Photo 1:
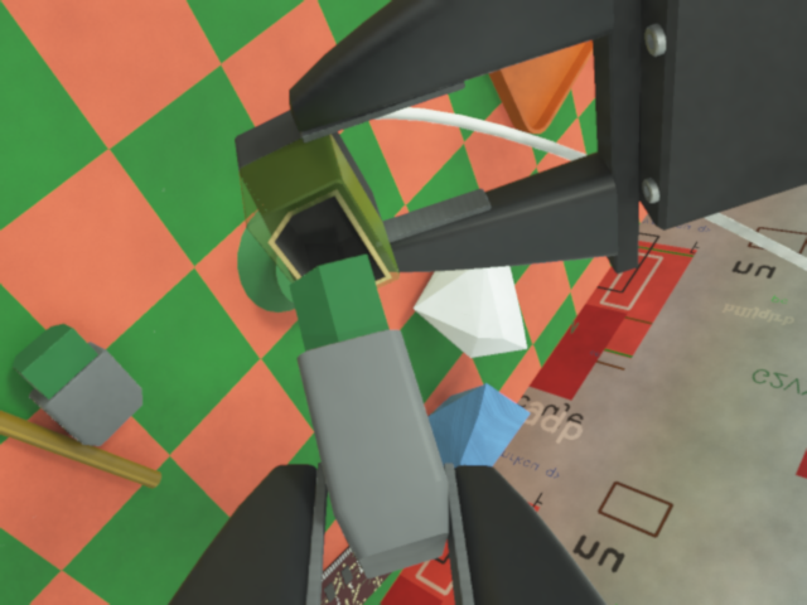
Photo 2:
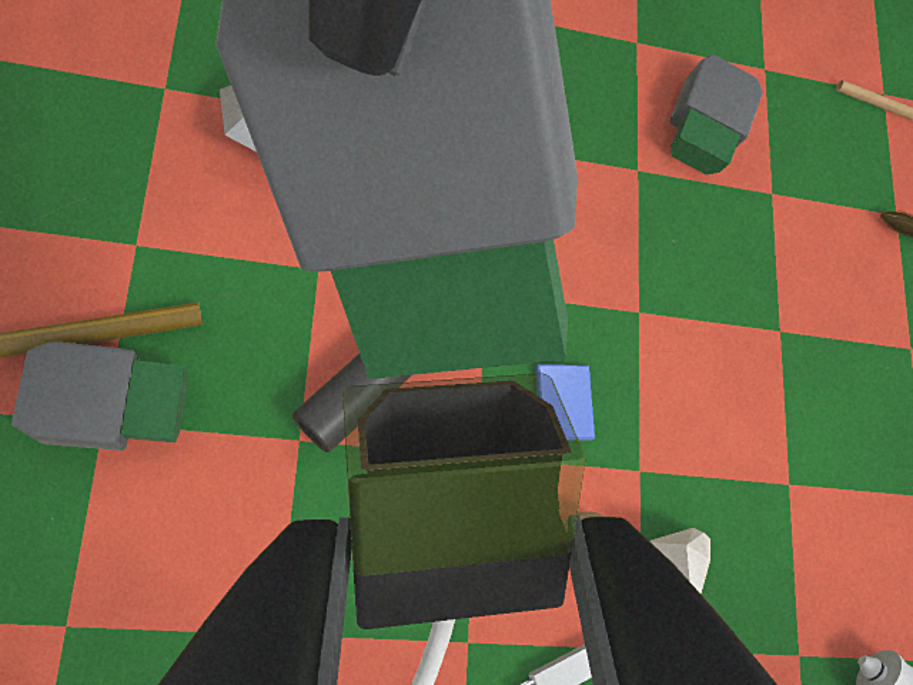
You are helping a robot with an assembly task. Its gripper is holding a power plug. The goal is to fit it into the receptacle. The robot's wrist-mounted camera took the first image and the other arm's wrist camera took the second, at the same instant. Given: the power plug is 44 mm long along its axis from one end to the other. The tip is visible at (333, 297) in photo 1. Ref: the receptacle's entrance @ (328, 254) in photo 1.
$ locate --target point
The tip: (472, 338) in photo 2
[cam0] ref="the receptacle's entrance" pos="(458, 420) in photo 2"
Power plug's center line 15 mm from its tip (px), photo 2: (442, 223)

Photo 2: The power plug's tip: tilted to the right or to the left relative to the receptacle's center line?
Right

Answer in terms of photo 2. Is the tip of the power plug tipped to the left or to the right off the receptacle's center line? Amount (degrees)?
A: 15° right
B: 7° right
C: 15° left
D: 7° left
A

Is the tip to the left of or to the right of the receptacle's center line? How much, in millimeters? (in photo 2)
1.2 mm right

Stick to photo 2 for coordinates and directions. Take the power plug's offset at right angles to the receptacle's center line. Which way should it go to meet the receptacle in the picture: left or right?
Left
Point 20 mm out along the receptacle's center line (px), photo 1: (348, 335)
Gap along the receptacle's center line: 11.8 mm

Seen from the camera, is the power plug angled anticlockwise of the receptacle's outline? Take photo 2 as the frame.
No
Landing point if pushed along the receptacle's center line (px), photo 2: (468, 417)
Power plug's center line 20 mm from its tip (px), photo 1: (362, 403)

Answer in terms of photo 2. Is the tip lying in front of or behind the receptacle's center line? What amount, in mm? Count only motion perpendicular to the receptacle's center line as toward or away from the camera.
0.8 mm behind

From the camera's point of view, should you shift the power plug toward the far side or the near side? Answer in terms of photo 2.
The near side
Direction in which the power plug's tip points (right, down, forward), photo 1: [-0.28, -0.86, 0.44]
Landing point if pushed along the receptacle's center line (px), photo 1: (322, 251)

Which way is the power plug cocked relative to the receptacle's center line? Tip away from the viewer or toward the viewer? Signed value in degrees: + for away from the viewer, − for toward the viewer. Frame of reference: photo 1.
-14

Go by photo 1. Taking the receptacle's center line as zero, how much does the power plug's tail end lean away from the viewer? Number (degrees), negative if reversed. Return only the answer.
+14
